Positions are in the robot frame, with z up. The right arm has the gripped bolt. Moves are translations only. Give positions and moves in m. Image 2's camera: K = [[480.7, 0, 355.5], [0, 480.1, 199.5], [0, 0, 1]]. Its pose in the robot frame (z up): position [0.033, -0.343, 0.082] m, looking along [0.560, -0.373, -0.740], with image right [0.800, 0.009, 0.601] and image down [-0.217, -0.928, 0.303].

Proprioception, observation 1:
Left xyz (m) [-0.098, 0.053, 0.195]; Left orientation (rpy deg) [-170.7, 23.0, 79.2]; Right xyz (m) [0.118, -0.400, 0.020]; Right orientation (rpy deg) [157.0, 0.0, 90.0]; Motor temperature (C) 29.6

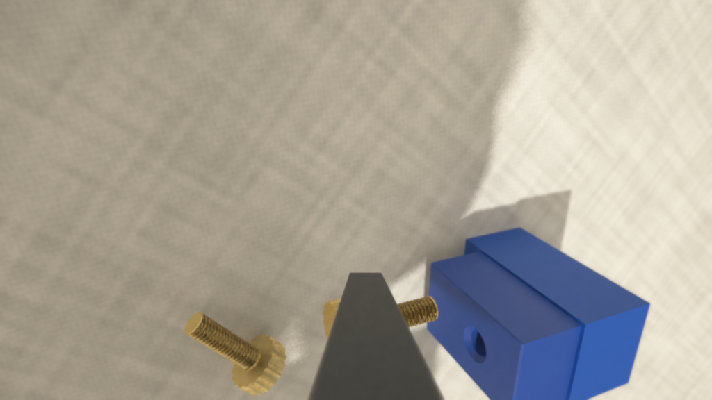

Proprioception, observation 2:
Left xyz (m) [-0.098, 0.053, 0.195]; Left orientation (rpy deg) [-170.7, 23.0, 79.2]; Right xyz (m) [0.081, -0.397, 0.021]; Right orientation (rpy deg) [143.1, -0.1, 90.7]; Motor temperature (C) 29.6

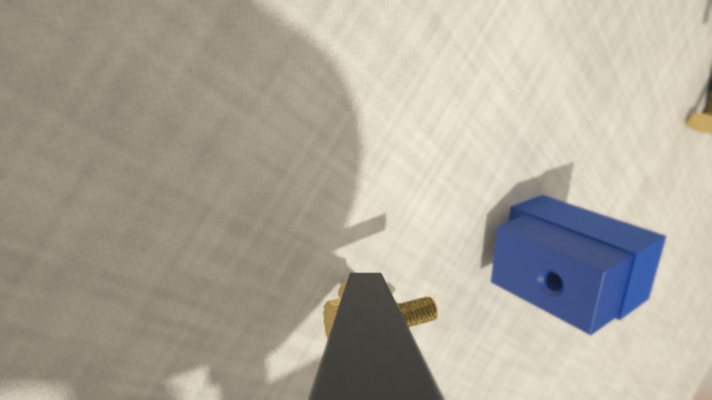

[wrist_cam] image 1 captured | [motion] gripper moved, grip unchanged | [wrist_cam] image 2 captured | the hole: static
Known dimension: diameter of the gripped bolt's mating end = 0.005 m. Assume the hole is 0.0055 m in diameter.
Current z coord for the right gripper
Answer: 0.021 m
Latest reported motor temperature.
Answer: 29.6 C
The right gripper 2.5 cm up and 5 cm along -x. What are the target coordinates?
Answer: [0.031, -0.397, 0.046]
